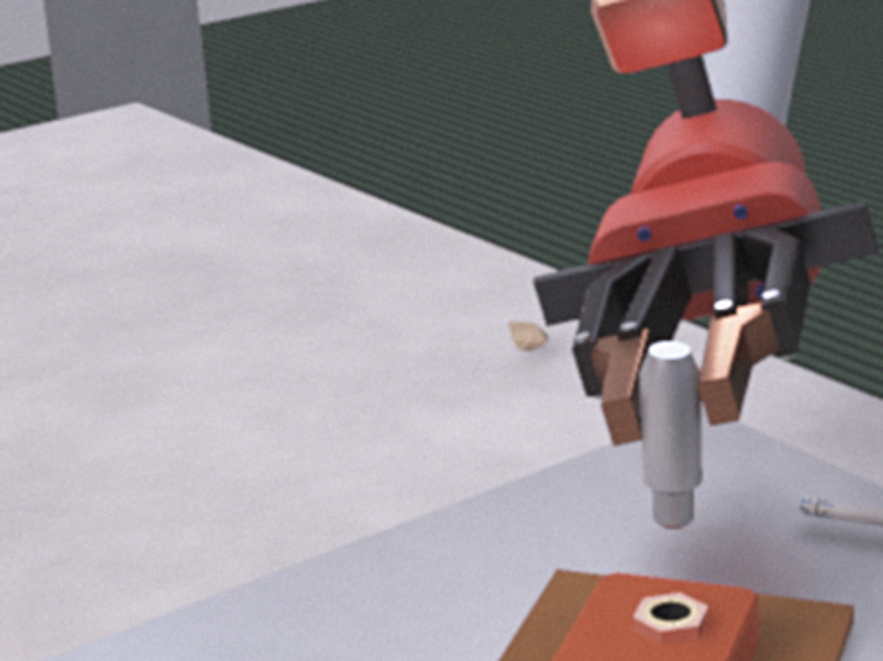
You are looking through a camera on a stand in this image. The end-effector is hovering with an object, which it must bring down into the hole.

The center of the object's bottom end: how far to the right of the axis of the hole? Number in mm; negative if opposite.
1.4
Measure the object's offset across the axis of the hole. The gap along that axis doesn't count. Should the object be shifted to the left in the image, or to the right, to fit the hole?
It should be shifted to the left.
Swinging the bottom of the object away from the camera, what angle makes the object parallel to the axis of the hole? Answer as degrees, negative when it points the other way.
0
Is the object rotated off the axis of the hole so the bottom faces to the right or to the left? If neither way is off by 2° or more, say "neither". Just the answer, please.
neither
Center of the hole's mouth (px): (670, 611)
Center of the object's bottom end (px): (673, 522)
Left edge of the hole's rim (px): (649, 611)
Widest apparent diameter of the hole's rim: 42 px
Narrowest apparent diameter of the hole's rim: 21 px
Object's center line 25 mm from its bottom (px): (671, 445)
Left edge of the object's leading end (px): (658, 522)
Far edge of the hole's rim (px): (670, 601)
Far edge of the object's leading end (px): (673, 515)
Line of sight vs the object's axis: 62°
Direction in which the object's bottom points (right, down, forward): [0.04, 0.93, 0.35]
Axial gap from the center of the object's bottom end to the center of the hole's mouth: 29.9 mm
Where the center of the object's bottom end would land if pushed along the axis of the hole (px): (675, 611)
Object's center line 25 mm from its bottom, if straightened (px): (671, 445)
